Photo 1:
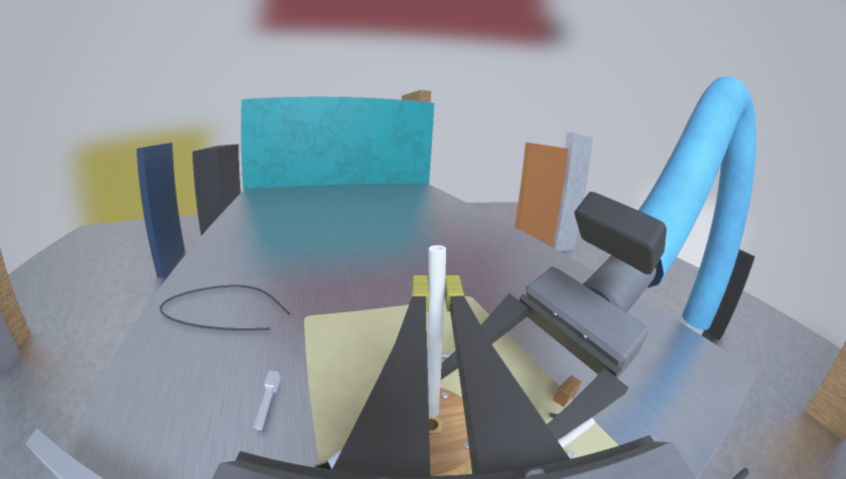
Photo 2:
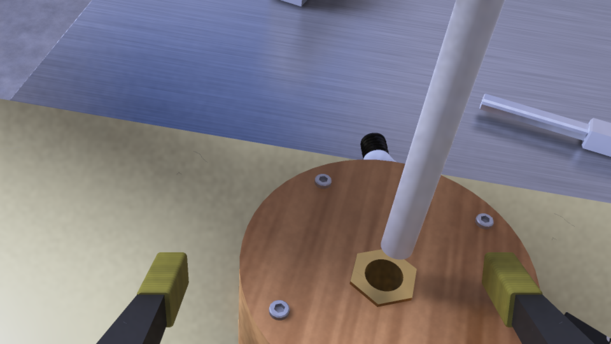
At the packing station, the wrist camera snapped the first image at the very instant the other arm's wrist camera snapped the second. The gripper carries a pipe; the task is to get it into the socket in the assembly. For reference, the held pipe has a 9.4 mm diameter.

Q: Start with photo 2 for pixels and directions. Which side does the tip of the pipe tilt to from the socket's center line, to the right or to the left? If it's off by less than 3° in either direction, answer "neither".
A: neither
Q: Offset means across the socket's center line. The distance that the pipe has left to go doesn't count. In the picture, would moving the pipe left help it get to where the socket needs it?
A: Yes
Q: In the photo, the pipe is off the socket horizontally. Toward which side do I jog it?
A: The left side
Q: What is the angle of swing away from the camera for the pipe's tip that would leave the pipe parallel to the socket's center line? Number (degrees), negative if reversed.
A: 3
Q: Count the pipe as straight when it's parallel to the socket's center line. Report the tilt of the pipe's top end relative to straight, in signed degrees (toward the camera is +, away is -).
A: -3°
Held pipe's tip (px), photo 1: (432, 412)
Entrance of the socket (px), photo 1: (431, 424)
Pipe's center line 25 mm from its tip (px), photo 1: (433, 392)
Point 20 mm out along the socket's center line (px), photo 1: (433, 409)
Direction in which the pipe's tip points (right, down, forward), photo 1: [0.00, 0.95, 0.32]
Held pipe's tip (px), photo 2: (396, 246)
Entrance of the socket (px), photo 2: (384, 274)
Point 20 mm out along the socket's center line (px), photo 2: (396, 233)
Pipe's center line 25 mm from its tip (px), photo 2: (418, 184)
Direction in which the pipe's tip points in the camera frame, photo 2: [-0.12, 0.74, 0.66]
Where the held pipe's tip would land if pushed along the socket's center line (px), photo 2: (387, 276)
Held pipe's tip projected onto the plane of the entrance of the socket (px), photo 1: (430, 423)
